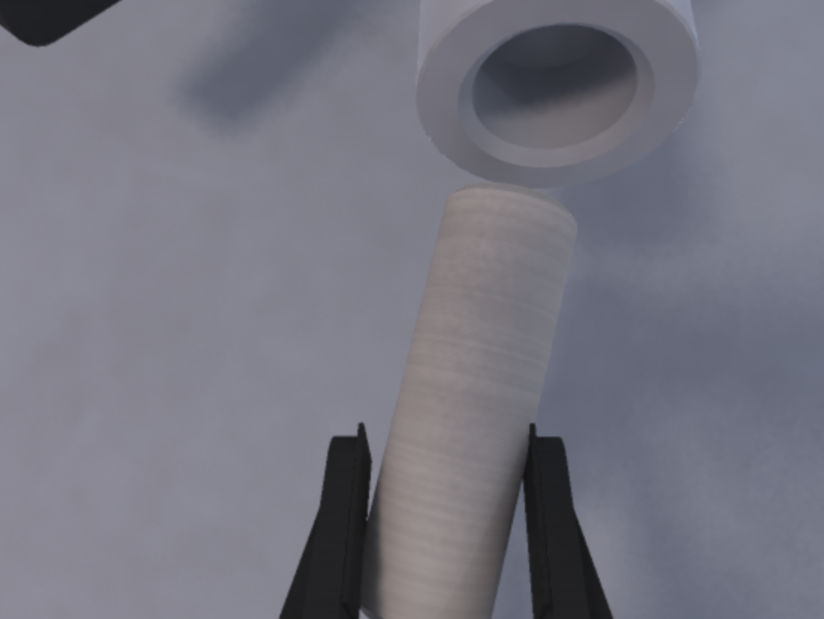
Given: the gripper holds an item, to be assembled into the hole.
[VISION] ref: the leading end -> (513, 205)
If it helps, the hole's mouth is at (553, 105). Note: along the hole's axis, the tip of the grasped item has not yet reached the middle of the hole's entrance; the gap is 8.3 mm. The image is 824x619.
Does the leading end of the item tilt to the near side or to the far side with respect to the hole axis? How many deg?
15 degrees to the near side
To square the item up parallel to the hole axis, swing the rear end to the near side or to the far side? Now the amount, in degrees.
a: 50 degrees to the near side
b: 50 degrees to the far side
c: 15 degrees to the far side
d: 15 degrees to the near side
d
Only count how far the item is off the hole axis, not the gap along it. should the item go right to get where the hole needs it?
yes
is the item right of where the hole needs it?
no
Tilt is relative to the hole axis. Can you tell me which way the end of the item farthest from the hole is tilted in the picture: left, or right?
Left
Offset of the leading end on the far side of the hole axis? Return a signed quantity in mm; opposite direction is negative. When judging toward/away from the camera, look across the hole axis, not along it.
+11.4
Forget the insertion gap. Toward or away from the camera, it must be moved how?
Toward the camera
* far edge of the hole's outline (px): (553, 158)
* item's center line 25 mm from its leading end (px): (476, 363)
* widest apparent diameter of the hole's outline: 169 px
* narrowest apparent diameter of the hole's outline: 120 px
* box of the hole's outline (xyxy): [471, 36, 639, 159]
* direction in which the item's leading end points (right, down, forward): [0.23, -0.97, 0.11]
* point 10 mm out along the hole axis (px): (557, 162)
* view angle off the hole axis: 47 degrees
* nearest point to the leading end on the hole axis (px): (556, 152)
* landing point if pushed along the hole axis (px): (512, 161)
